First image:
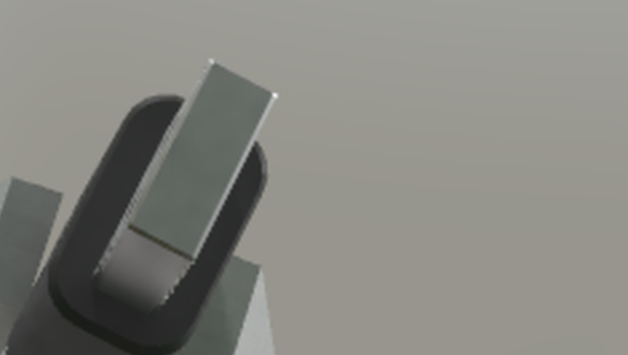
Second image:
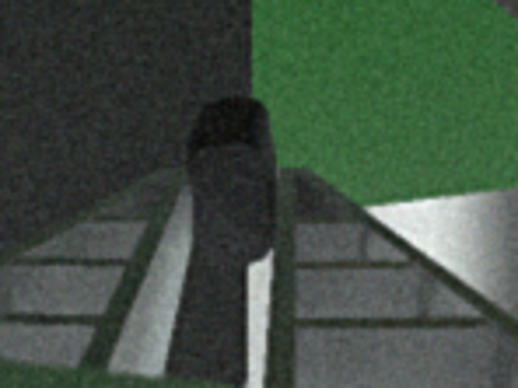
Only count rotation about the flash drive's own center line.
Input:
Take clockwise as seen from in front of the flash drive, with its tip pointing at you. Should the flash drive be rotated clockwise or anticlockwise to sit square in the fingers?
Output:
anticlockwise
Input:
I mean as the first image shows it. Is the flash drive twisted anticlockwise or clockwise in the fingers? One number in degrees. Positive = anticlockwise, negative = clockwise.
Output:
-8.5
